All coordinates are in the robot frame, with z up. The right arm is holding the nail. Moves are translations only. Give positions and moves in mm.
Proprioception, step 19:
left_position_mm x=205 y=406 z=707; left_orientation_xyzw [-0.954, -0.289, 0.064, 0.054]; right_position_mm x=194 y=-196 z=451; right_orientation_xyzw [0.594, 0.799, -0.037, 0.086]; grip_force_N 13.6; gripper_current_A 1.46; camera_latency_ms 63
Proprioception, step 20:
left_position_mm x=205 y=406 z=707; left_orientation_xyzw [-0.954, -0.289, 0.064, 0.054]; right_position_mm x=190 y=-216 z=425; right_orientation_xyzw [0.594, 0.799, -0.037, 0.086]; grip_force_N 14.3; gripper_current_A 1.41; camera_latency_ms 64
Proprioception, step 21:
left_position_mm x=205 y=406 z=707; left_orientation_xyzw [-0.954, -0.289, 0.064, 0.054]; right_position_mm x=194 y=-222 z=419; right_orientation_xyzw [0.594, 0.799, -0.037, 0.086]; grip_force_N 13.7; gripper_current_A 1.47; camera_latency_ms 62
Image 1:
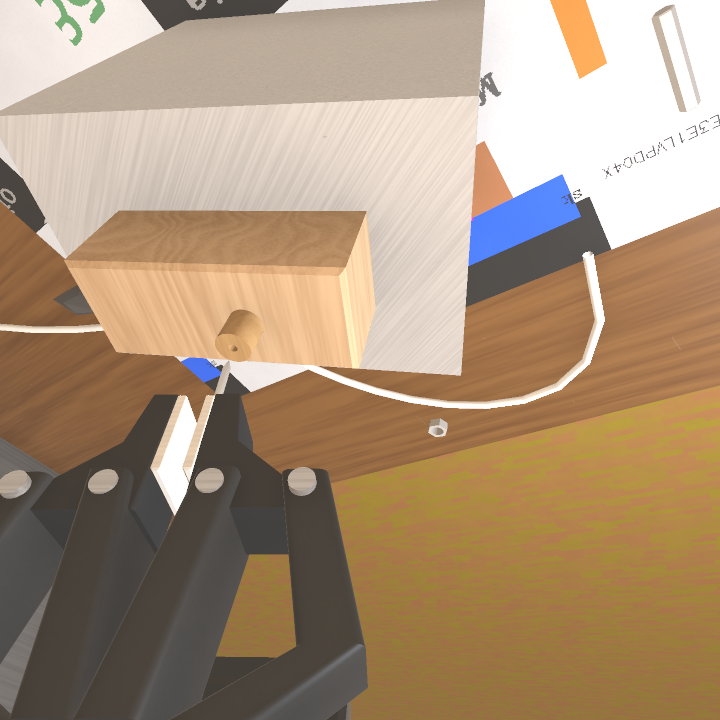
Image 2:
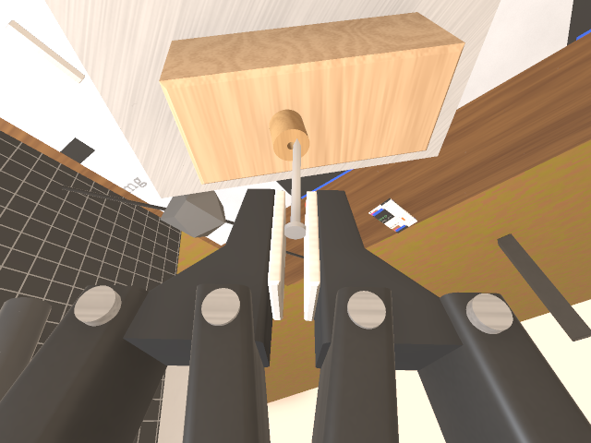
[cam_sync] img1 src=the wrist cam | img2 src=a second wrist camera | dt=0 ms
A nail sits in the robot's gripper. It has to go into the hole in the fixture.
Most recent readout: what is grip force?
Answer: 13.7 N
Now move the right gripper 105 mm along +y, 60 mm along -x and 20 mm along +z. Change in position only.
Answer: x=-60 y=105 z=20
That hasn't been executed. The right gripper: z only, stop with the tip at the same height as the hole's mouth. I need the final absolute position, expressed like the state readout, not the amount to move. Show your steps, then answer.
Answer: Now at x=194 y=-222 z=419
Move by x=0 y=0 z=-2
x: 194 + 0 = 194
y: -222 + 0 = -222
z: 419 - 2 = 417
Answer: x=194 y=-222 z=417
